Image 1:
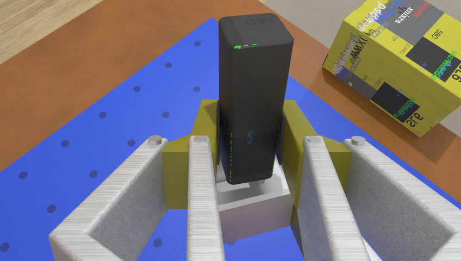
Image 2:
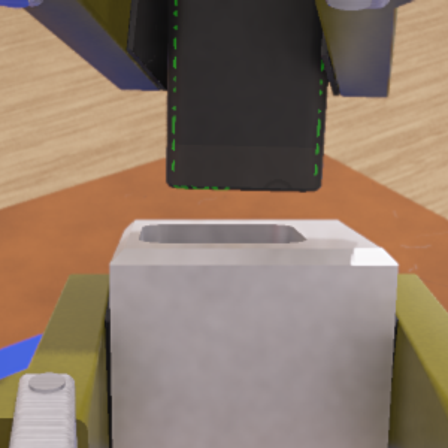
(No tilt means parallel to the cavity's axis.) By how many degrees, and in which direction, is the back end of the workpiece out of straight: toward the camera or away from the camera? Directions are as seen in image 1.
3.2°, toward the camera
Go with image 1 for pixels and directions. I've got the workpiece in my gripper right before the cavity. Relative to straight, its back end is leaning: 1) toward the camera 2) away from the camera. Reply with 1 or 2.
1
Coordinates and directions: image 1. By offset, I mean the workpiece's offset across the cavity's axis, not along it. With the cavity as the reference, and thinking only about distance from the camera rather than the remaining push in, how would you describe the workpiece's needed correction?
Further from the camera
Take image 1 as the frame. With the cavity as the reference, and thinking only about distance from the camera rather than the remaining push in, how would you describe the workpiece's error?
Closer to the camera than the target
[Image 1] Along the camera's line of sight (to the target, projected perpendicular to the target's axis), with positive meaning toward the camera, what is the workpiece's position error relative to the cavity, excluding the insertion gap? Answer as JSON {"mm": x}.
{"mm": 4.2}
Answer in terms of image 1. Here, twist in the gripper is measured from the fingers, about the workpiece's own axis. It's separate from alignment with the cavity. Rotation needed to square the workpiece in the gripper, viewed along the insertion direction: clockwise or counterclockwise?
Clockwise
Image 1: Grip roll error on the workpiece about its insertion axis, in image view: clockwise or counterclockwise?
counterclockwise
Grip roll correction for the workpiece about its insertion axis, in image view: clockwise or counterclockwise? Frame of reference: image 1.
clockwise
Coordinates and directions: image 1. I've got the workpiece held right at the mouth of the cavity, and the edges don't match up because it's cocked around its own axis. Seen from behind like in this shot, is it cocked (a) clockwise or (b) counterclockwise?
a
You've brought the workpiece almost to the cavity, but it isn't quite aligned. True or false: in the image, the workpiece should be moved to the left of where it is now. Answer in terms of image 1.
True
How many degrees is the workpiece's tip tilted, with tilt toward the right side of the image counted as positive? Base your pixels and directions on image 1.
-2.1°
